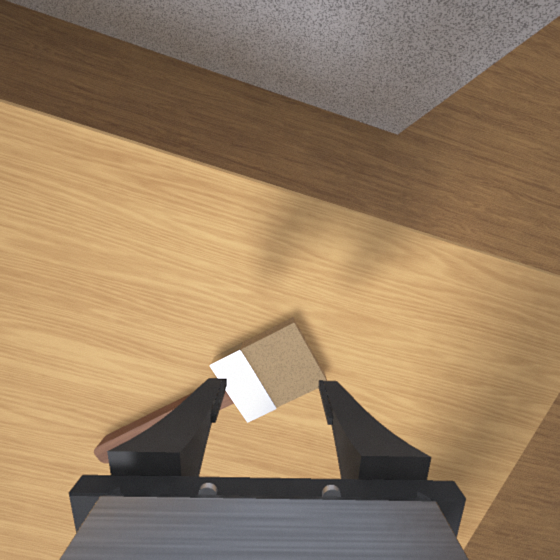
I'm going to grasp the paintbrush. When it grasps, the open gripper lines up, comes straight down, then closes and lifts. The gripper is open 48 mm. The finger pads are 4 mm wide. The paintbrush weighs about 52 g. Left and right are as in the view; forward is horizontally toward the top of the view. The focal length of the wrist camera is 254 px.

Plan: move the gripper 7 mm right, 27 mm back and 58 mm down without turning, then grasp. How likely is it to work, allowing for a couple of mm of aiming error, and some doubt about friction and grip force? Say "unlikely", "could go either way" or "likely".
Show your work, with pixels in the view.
Open fingertips: (252, 366) and (314, 367)
Their height above the table: 7 mm
Way in: a finger hits the paintbrush at (251, 371).
Answer: unlikely

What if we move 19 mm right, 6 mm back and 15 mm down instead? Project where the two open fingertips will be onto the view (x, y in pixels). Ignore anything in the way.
(264, 374) and (345, 376)

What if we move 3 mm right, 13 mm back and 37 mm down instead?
(242, 365) and (313, 366)

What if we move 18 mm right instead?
(261, 380) and (351, 382)

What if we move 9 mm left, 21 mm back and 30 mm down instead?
(224, 381) and (296, 383)
